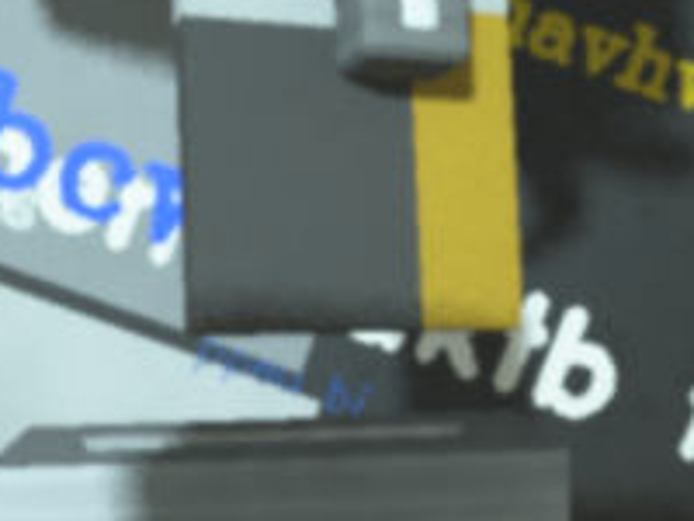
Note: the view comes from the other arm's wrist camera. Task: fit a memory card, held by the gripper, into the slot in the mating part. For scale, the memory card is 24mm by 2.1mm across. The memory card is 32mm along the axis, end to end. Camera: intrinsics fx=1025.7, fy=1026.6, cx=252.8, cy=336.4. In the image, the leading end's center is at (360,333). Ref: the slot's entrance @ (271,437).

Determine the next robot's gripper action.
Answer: Swing the memory card's back end 9.3° closer to the camera, pivoting on its leading end. Roll it 19.6° clockwise, as seen from its back end. Shift the memory card 0.0061 m left and 0.0036 m closer to the camera. Then push it straight in.

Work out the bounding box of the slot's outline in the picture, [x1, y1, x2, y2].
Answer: [79, 426, 465, 448]

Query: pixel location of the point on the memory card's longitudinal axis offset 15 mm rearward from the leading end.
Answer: (351,113)

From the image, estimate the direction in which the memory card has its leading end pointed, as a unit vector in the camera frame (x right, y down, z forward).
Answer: [0.04, 1.00, -0.05]

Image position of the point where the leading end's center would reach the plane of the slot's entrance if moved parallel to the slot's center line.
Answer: (363,423)
